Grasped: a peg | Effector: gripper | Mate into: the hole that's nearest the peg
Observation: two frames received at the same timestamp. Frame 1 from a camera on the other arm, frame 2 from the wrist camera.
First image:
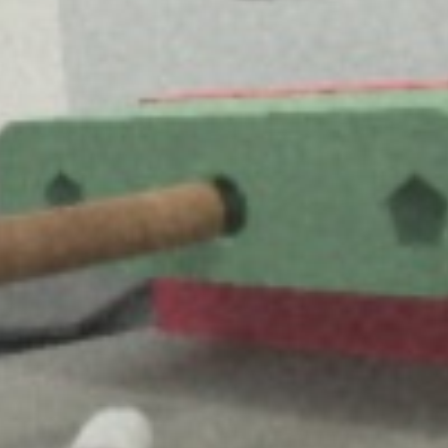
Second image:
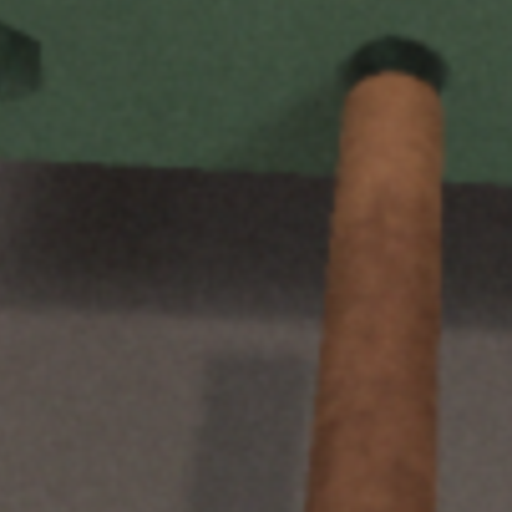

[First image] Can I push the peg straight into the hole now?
Yes. It's lined up and straight, so push it straight in.

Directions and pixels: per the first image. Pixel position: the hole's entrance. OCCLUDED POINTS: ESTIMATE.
[221, 209]

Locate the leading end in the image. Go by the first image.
[203, 212]

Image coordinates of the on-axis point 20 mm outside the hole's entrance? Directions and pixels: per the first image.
[129, 228]

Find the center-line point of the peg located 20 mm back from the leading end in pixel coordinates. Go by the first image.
[108, 231]

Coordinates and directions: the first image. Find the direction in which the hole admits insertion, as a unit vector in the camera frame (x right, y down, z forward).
[0.80, -0.04, 0.60]

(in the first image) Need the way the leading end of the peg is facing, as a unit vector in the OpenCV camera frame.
[0.80, -0.04, 0.60]

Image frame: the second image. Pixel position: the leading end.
[393, 113]

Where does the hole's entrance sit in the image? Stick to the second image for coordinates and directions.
[394, 84]

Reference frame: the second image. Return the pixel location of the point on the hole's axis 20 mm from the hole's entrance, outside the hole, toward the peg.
[386, 243]

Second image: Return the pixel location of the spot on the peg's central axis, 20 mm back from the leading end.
[383, 281]

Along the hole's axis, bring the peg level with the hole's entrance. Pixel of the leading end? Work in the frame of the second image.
[394, 83]

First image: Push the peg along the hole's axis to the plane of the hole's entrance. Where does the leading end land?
[221, 208]

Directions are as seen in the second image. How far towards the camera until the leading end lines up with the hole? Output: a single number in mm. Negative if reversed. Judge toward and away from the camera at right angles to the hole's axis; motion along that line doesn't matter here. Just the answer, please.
-0.1

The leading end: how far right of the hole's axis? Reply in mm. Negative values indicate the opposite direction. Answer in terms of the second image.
0.0

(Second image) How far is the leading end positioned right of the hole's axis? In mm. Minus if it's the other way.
0.0
